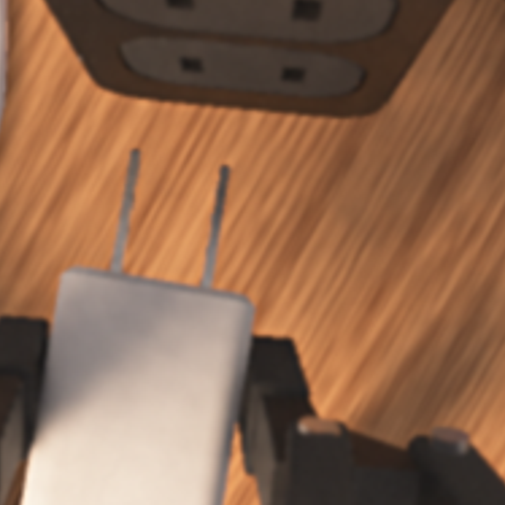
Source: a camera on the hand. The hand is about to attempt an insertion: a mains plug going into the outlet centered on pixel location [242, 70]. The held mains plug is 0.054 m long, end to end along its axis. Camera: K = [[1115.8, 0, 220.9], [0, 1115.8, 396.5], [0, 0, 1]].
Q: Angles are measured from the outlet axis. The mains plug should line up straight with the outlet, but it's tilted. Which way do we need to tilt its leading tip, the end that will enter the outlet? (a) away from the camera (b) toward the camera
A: b

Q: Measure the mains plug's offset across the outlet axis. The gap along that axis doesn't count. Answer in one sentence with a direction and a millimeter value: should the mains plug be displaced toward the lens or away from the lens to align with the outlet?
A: It should be displaced 19.8 mm toward the lens.

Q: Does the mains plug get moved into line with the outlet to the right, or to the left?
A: right

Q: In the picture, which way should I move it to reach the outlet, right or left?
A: right

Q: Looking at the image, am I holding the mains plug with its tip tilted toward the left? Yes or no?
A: No

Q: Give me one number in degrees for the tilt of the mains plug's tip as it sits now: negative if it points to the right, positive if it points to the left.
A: -4°
